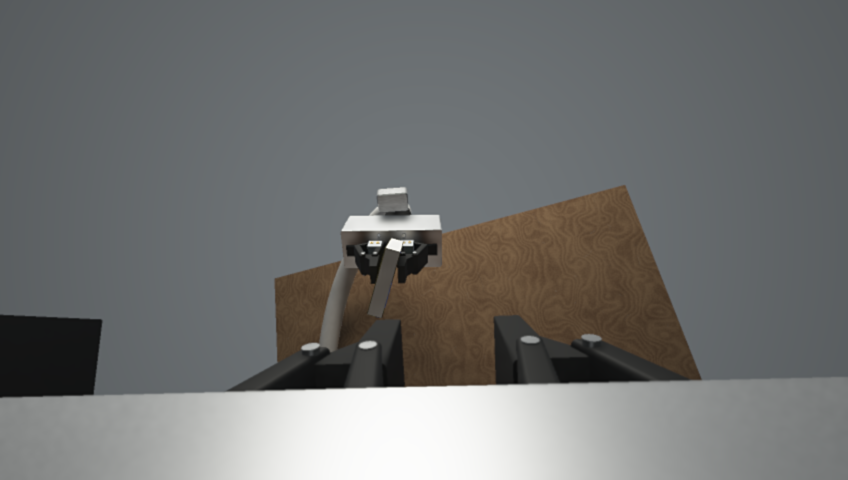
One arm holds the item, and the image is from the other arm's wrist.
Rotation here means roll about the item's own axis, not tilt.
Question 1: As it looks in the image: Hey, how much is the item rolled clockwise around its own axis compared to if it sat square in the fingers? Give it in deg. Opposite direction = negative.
16.8
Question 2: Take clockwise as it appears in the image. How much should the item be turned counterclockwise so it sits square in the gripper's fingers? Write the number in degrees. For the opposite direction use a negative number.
16.8
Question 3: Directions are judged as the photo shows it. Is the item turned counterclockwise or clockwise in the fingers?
Clockwise
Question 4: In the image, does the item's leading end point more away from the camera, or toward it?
Toward
